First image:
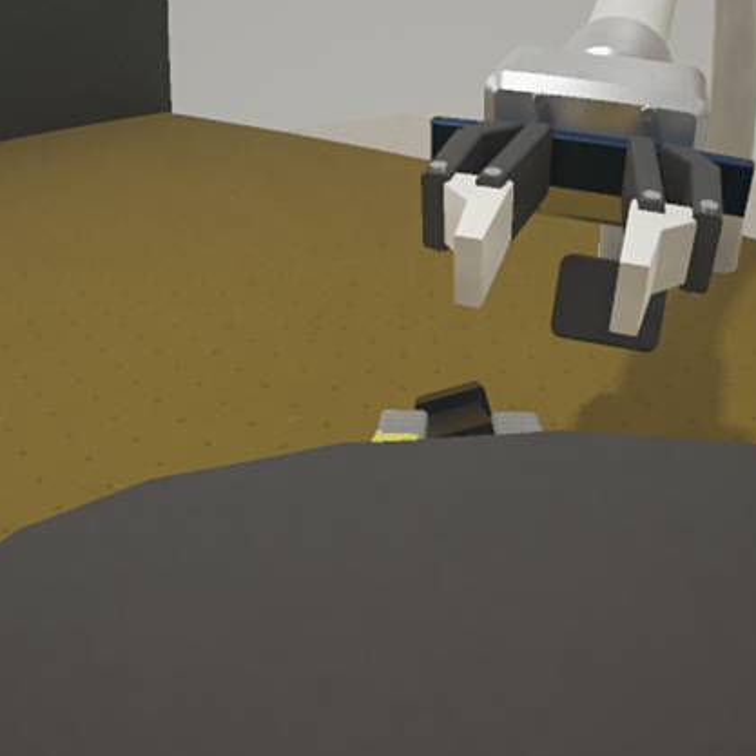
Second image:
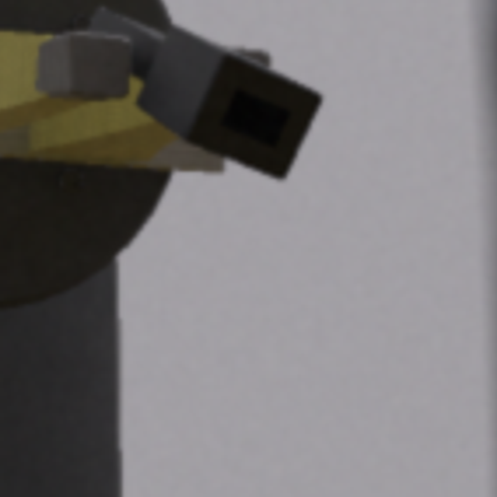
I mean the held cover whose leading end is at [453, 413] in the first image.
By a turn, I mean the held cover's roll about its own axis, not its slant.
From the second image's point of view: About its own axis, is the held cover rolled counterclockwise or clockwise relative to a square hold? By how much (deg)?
Clockwise, 17 degrees
